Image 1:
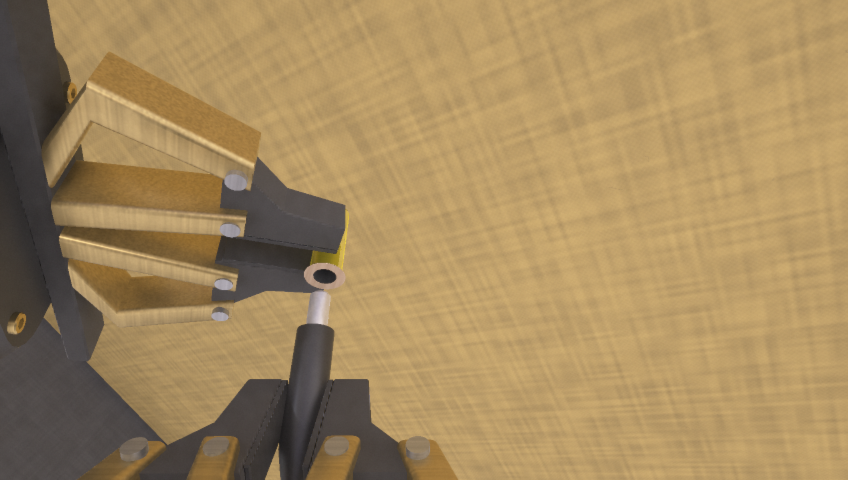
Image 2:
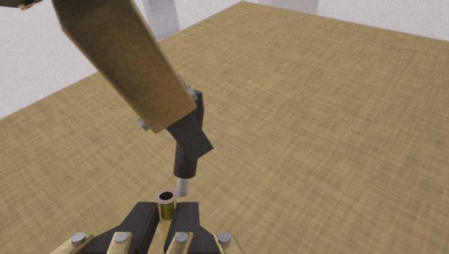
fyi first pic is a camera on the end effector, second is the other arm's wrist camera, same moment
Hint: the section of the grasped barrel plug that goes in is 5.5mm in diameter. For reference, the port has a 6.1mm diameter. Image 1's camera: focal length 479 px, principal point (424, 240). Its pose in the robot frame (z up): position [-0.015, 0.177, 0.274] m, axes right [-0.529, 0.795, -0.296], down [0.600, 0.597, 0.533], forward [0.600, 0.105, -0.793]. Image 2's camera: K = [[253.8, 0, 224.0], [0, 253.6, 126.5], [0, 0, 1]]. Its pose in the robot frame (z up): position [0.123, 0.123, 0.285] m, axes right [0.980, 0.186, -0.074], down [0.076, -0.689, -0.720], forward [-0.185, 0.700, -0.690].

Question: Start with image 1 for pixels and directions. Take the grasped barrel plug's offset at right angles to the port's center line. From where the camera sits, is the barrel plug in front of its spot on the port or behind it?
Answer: behind

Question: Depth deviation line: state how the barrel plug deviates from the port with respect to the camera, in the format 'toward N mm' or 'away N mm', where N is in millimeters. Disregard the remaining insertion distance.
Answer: away 7 mm

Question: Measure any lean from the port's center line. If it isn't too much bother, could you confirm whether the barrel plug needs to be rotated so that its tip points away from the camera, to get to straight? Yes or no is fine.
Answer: Yes
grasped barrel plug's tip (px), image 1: (320, 293)
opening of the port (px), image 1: (324, 276)
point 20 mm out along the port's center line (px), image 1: (314, 342)
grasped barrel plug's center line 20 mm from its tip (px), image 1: (311, 365)
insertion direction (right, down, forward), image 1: [-0.02, -0.72, 0.70]
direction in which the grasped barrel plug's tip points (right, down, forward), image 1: [-0.01, -0.82, 0.57]
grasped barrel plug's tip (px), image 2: (182, 194)
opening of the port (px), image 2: (166, 195)
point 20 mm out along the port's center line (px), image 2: (161, 155)
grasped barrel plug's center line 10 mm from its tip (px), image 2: (184, 174)
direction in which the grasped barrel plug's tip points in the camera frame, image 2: [-0.15, 0.93, 0.33]
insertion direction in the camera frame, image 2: [0.00, 0.93, 0.38]
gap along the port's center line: 0 mm
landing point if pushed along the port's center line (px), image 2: (182, 195)
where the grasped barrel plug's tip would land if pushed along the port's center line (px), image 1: (321, 292)
